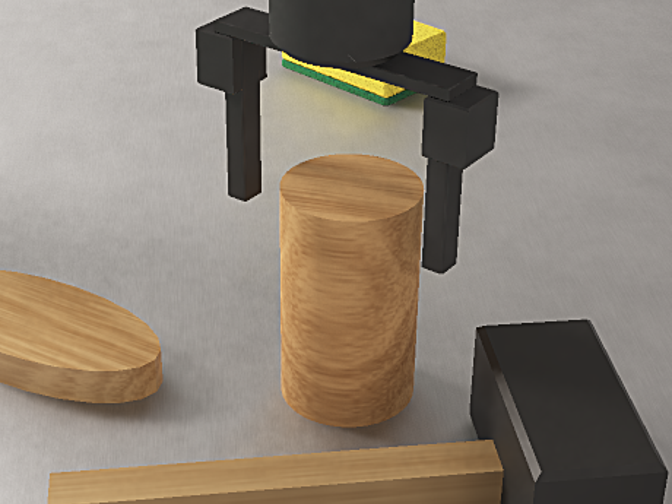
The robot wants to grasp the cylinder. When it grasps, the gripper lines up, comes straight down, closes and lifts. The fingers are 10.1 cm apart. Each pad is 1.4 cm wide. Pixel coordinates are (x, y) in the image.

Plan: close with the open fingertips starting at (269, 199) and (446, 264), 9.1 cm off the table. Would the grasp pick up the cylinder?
Yes.
